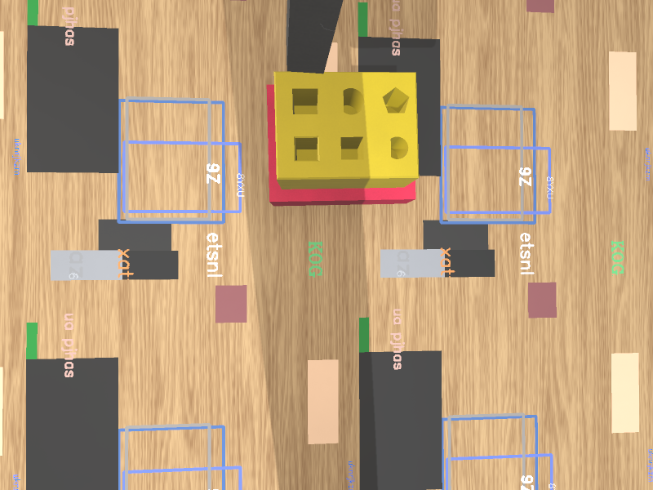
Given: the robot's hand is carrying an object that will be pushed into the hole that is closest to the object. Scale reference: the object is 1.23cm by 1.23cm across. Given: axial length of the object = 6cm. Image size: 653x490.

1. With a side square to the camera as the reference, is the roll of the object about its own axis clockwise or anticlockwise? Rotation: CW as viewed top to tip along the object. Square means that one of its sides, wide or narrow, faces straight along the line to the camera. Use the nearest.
Anticlockwise
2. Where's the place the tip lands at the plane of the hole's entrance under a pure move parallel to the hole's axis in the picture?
[307, 143]
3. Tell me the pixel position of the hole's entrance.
[306, 148]
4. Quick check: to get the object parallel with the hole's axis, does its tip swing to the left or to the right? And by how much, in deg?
6° right
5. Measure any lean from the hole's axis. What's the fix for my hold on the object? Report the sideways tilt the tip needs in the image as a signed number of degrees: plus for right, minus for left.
6°
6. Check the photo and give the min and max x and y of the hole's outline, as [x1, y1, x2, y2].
[295, 137, 318, 160]
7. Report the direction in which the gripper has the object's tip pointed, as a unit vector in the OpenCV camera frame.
[-0.15, -0.02, 0.99]
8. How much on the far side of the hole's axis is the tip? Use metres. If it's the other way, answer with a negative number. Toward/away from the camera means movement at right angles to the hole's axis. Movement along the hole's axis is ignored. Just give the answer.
+0.003
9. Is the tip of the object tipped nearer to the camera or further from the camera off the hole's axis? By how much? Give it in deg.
1° further
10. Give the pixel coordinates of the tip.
[304, 55]
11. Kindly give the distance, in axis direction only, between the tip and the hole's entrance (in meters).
0.086
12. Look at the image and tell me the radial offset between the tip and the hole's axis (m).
0.004
